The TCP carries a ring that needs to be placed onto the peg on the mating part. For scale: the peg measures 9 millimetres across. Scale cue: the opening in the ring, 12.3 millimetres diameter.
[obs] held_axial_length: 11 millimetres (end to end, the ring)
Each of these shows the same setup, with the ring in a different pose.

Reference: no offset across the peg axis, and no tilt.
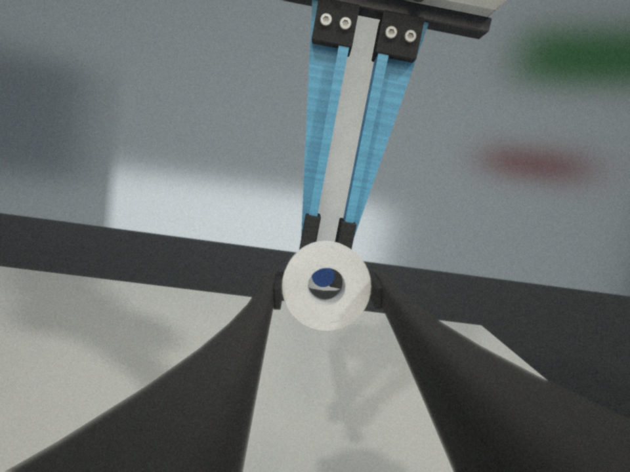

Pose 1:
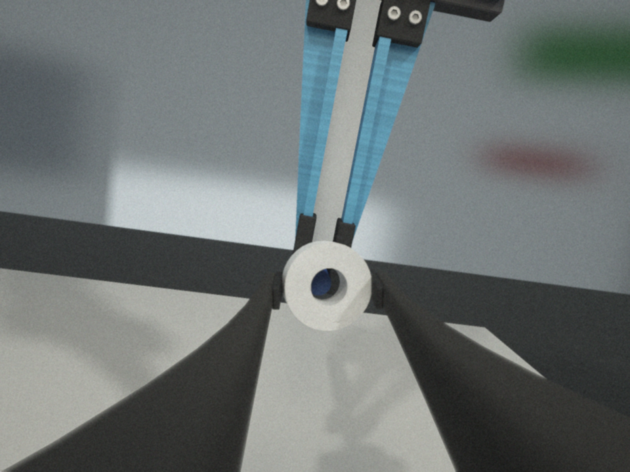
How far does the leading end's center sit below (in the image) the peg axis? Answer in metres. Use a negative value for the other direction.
-0.0006
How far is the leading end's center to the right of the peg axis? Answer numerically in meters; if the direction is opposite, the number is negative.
0.0014
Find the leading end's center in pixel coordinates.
x=322, y=282
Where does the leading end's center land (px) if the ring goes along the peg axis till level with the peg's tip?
x=322, y=281

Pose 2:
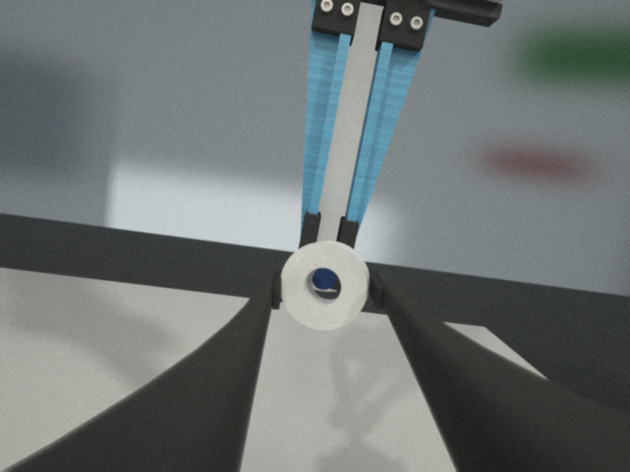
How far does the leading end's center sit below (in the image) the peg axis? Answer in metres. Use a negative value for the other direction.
0.0005
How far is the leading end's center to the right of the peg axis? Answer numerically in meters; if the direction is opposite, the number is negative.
0.0015
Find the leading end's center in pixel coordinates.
x=328, y=282
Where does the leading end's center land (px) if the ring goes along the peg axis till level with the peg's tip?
x=327, y=279

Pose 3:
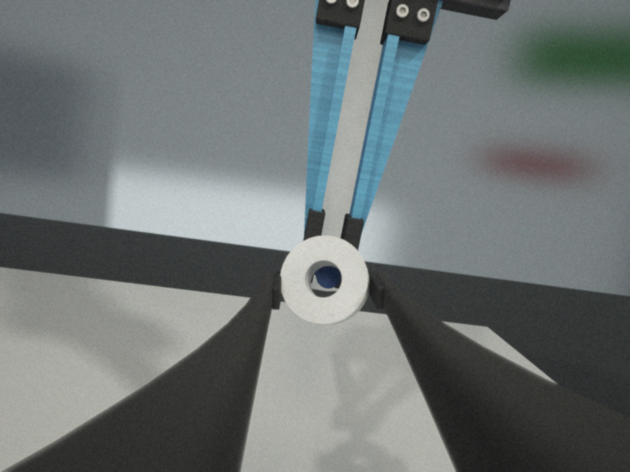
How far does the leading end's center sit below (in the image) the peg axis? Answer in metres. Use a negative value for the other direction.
0.0019
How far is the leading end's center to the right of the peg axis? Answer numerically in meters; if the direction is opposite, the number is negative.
-0.0003
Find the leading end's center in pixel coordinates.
x=328, y=283
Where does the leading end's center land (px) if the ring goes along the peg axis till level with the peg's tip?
x=327, y=281

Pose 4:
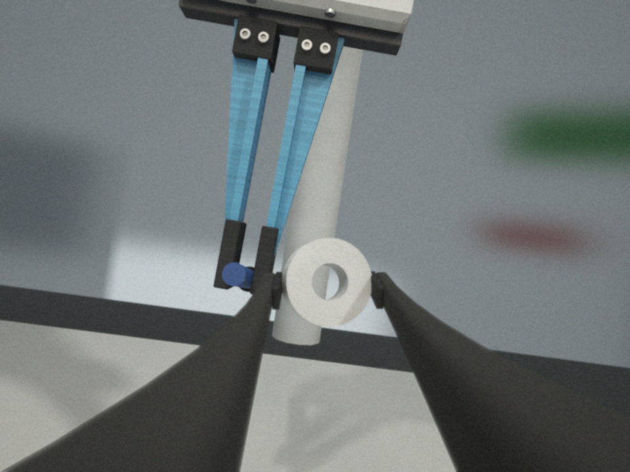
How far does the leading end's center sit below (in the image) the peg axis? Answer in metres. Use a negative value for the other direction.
0.0037
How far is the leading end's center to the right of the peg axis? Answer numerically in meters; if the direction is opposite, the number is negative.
0.0332
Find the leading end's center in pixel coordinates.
x=322, y=282
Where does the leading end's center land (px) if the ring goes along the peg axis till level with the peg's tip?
x=320, y=283

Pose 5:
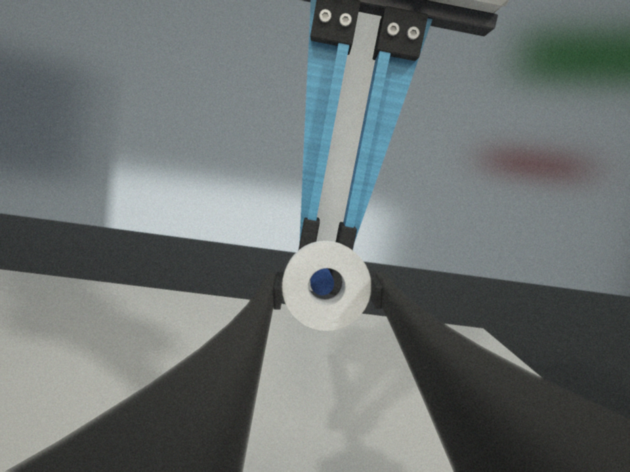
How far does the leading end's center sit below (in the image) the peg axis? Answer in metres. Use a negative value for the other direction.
-0.0020
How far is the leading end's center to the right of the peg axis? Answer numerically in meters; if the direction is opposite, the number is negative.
0.0006
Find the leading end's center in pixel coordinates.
x=325, y=282
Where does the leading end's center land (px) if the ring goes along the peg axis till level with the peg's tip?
x=323, y=278
